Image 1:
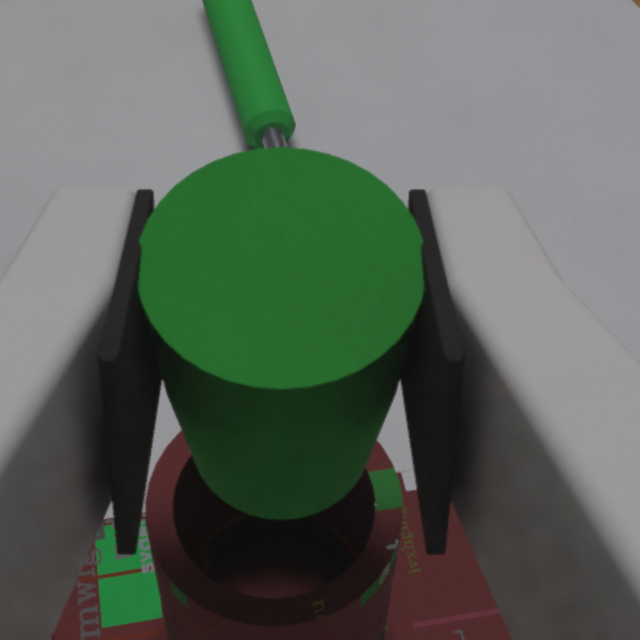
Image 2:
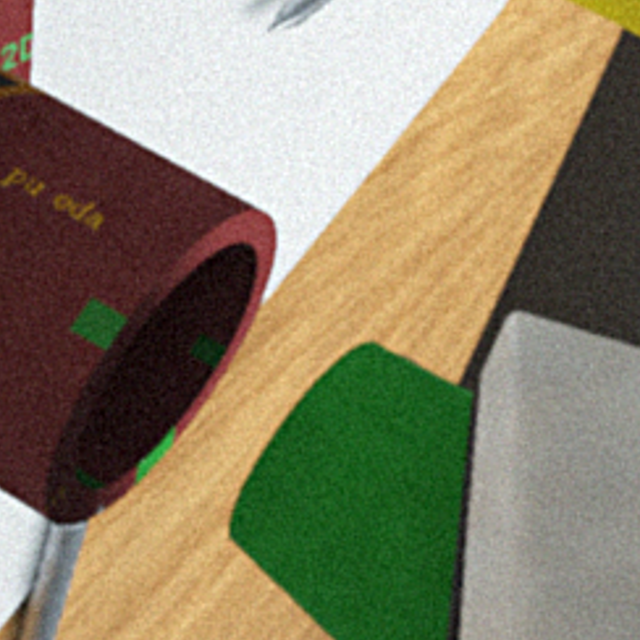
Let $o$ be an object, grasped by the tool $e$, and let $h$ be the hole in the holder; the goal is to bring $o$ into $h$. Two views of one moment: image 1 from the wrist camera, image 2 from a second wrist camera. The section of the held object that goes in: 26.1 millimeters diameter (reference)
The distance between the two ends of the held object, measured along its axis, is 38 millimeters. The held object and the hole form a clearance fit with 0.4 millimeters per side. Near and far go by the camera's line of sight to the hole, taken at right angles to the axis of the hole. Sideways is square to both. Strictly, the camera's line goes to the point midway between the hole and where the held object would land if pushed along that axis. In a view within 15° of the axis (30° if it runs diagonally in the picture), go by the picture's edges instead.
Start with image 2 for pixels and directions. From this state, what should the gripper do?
Swing the object's back end 5° up in the image and 4° away from the camera, pivoting on its leading end. Shift the object 1.4 mm towards the camera. Then guide it straight in.
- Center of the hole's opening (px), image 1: x=274, y=501
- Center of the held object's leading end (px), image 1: x=281, y=433
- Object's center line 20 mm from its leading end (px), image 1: x=281, y=352
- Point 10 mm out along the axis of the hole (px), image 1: x=273, y=462
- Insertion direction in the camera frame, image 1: [0.00, 0.65, 0.76]
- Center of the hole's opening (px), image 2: x=175, y=362
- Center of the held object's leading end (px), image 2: x=309, y=439
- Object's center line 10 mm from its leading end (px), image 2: x=390, y=497
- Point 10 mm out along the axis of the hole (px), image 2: x=259, y=411
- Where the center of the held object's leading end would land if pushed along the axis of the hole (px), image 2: x=179, y=364
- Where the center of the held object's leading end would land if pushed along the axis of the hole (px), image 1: x=281, y=495
